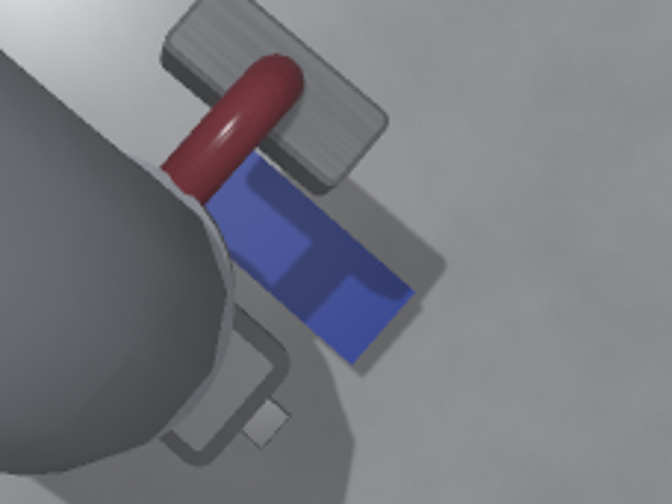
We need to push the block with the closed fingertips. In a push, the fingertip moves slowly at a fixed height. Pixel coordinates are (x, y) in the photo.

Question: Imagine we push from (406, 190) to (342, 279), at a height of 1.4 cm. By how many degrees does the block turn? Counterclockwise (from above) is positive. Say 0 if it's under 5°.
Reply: -24
